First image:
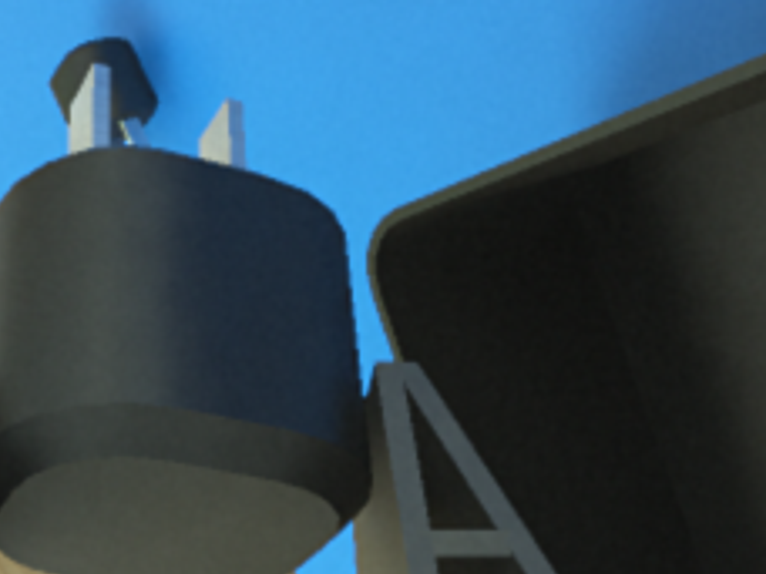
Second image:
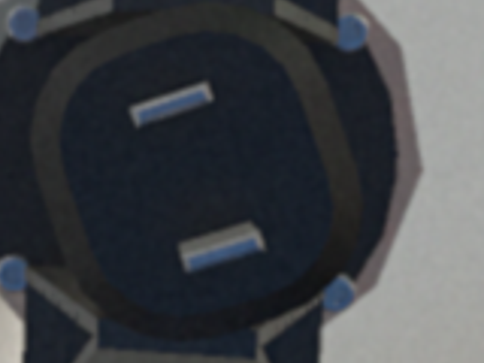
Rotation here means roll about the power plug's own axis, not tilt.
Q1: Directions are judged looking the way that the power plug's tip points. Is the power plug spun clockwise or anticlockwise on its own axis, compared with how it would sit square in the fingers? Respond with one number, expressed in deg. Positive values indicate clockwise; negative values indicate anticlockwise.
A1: 21
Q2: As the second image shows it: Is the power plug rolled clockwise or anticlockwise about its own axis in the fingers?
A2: anticlockwise
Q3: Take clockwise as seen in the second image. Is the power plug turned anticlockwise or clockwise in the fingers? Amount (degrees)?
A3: 21 degrees anticlockwise
